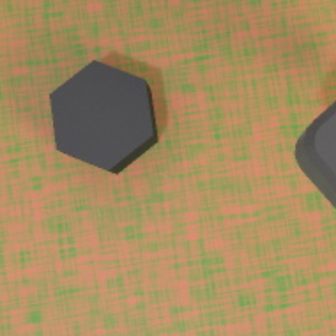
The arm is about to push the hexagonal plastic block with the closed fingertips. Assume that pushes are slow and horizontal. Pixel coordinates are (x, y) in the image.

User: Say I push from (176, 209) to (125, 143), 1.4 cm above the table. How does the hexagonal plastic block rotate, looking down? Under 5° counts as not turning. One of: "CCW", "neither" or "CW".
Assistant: neither
